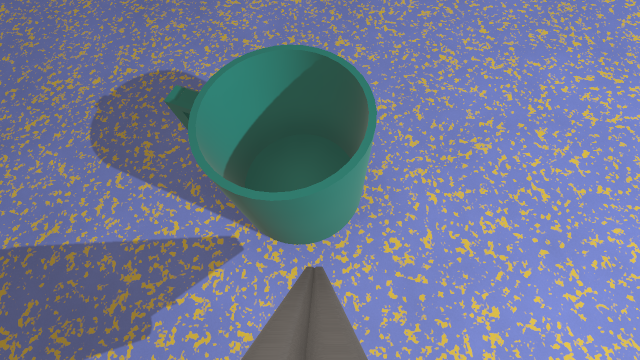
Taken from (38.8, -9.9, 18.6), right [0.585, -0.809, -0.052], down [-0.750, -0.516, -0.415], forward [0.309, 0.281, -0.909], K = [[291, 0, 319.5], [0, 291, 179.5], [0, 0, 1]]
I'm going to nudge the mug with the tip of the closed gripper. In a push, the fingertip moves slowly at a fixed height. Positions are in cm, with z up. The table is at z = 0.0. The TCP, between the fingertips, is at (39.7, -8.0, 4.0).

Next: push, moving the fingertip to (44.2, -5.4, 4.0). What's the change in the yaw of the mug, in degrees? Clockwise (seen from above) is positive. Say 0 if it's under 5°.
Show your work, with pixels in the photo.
The push goes from (314, 271) to (324, 175).
In the photo, it goes mostly up.
The center of mass is at (286, 158). Projected to the push's height, it's at (284, 153).
The push's line passes right of the center of mass.
Pushing up, right of the center of mass, turns it counterclockwise.
Answer: -18

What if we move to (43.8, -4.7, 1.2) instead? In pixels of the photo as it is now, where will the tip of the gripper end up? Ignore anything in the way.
(313, 192)

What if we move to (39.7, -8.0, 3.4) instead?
(315, 273)
